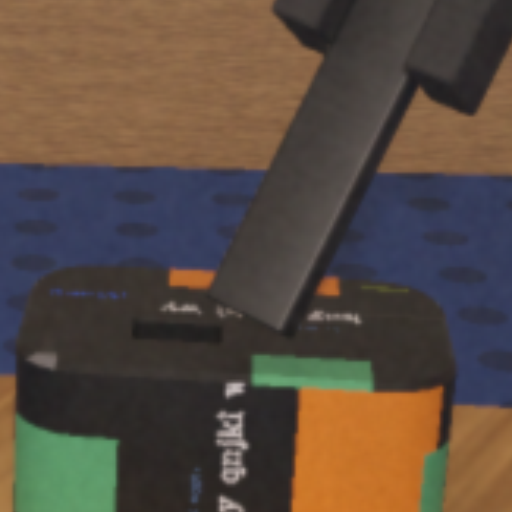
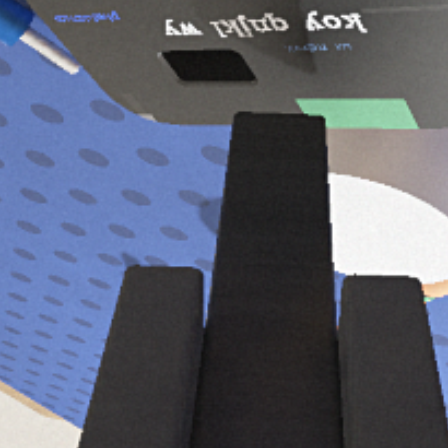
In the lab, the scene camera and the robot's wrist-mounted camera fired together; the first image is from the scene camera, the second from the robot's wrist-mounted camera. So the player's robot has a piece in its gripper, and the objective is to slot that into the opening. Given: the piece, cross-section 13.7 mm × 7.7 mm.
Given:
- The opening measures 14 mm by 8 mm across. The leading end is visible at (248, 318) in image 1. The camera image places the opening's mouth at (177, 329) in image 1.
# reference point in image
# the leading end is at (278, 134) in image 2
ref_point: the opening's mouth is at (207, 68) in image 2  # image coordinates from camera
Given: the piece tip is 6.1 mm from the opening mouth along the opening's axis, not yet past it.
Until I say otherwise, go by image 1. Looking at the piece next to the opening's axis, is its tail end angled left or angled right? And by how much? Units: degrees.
right, 23°
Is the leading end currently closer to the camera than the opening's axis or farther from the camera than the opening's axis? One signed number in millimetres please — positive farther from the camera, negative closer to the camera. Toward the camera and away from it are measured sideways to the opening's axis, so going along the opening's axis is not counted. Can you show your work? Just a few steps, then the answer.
Image 1: leading end at (248, 318), opening at (177, 329)
Image 2: leading end at (278, 134), opening at (207, 68)
Let g be the gap along the axis, d the offset away from image 1's camera, and s the offset to the right in image 1
s ≈ 10.7 mm
In image 1 it looks 2.4 mm out along the axis: 0.92 g + 0.39 d - 0.01 s = 2.4
In image 2 it looks 5.0 mm out along the axis: 0.85 g - 0.4 d - 0.33 s = 5.0
Solving: g = 6.2 mm, d = -8.2 mm
Final answer: -8.2
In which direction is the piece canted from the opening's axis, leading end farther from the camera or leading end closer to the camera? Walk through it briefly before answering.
If it were straight, the piece would be seen about 68° from end-on
It's seen about 90° from end-on
Its tail end leans 90 - 68 = 22° farther from the camera, so its leading end points closer to the camera
Final answer: closer
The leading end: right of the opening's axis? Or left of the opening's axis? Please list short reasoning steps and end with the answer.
Leading end at (248, 318), opening at (177, 329)
Gap along the axis ≈ 6.1 mm
Pushed straight in, it lands at (245, 355)
Its miss has a component of 70.0 px right
Scale that way ≈ 6.54 px/mm
Offset = 70.0 / 6.54 = 10.7 mm
Final answer: right
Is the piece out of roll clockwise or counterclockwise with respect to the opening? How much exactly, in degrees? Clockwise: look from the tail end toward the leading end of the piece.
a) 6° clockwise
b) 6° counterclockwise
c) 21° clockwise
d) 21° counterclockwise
c
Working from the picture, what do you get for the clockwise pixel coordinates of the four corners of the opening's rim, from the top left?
(134, 317), (222, 322), (221, 342), (131, 337)
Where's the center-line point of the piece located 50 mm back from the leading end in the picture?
(397, 20)
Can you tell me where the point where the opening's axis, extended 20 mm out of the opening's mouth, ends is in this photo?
(182, 210)
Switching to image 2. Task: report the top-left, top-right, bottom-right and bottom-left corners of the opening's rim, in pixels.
(157, 53), (235, 50), (257, 84), (181, 84)
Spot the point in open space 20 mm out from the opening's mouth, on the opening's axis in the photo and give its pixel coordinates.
(160, 182)
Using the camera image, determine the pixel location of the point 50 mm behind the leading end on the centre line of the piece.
(268, 406)
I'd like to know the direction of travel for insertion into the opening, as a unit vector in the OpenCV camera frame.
[0.28, -0.76, 0.59]
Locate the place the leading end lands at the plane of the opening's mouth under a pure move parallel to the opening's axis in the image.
(289, 100)
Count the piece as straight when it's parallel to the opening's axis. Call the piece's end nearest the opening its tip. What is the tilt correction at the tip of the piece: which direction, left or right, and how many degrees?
Right, 7°
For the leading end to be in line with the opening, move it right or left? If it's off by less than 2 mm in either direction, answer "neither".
left
